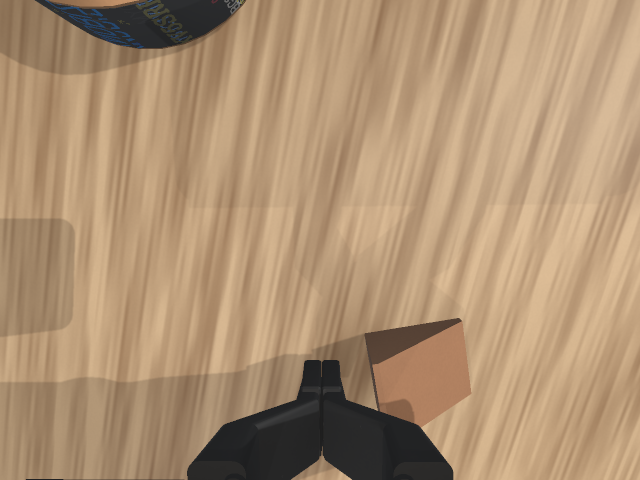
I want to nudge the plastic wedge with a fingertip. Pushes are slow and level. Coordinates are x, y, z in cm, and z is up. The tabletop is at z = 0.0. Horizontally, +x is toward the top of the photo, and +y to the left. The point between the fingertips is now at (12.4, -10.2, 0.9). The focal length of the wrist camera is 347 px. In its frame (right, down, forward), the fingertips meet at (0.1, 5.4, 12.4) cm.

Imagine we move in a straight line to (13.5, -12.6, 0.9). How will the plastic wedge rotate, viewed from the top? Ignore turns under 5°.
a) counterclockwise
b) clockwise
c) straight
b

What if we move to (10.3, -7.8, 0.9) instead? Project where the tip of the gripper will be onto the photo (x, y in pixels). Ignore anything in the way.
(257, 442)
